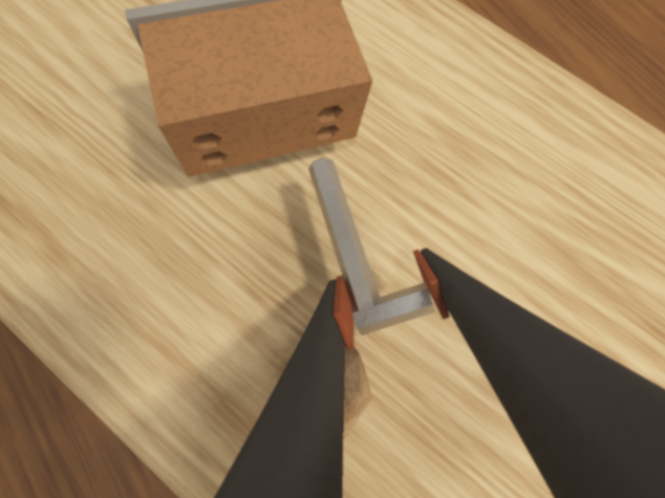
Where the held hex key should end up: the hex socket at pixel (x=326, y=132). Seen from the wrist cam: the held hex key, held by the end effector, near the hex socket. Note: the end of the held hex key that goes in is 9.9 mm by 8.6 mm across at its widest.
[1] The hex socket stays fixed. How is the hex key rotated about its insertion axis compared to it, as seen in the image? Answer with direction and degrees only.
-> counterclockwise 17 degrees
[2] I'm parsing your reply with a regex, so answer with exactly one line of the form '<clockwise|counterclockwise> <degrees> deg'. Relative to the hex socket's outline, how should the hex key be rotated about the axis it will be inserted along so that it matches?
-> clockwise 17 deg
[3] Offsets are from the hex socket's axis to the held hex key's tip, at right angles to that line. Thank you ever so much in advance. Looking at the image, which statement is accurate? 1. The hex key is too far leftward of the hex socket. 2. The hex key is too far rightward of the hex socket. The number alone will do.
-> 1
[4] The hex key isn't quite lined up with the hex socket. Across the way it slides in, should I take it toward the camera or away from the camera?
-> away
